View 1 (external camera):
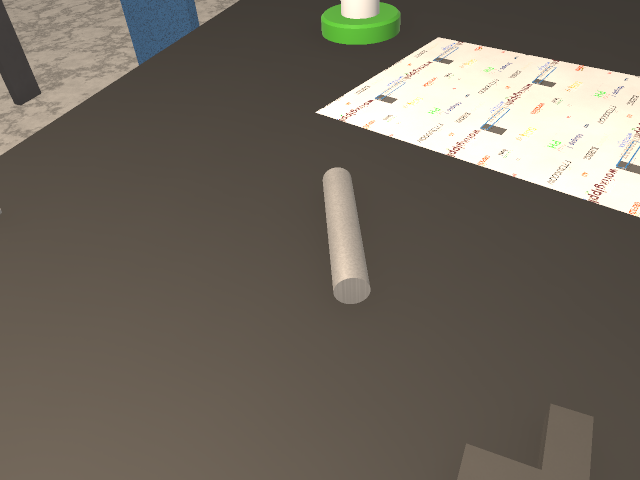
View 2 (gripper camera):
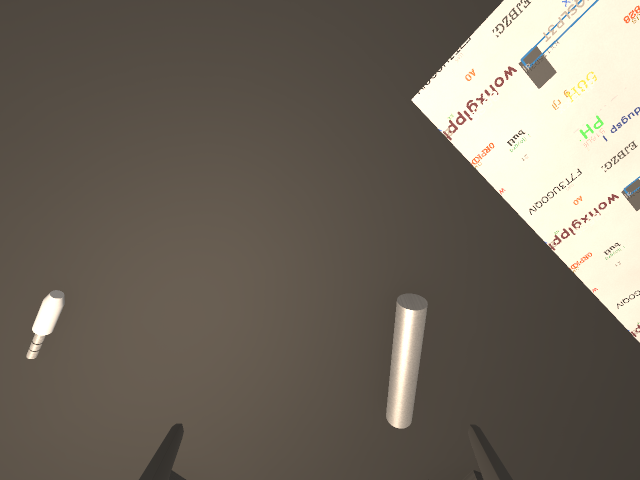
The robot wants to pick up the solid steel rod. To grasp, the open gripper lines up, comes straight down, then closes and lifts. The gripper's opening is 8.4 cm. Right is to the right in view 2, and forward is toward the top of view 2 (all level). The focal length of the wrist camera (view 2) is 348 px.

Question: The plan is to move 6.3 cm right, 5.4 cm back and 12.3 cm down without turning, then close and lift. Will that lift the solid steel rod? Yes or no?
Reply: Yes

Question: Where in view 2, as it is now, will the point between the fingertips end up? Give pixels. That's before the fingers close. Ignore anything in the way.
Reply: (417, 321)

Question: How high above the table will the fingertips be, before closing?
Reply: 0.7 cm

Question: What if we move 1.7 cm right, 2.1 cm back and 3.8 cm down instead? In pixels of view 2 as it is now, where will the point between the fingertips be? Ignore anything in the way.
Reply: (365, 381)

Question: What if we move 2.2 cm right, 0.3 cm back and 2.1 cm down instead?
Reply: (388, 380)

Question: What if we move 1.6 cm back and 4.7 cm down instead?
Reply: (324, 358)

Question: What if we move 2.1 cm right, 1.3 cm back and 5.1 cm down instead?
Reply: (373, 345)

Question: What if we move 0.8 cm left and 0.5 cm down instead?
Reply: (298, 414)

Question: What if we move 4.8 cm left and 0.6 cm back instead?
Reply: (166, 439)
